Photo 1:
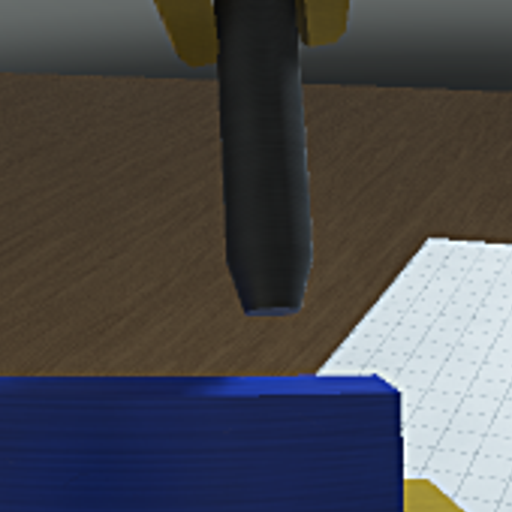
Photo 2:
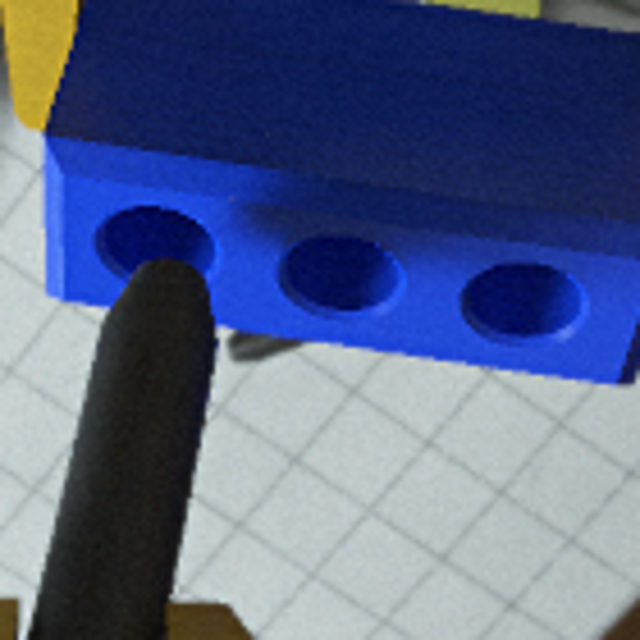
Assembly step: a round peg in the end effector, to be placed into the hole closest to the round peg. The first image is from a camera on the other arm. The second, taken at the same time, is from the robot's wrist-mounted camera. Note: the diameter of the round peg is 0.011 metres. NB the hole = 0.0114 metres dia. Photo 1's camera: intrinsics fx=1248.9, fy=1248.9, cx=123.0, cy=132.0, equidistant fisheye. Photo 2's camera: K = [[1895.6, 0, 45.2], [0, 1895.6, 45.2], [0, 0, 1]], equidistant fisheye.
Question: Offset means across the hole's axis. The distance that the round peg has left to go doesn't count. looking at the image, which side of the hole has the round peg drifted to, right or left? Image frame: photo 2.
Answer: right
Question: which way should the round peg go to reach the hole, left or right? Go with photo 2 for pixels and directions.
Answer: left
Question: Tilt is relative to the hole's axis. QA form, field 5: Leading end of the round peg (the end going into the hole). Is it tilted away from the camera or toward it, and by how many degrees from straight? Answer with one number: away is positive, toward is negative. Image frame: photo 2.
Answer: -2°
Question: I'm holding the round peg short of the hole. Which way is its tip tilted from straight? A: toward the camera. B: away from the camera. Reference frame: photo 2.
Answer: A
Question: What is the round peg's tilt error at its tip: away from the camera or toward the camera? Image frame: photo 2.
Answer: The tip is off by 2° toward the camera.
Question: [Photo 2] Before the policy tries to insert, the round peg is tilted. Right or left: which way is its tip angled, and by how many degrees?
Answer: Left, 2 degrees
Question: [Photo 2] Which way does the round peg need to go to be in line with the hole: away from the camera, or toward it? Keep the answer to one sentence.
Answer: It needs to go away from the camera.
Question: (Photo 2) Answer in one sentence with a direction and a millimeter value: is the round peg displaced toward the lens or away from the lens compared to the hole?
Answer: It is displaced 5.7 mm toward the lens.
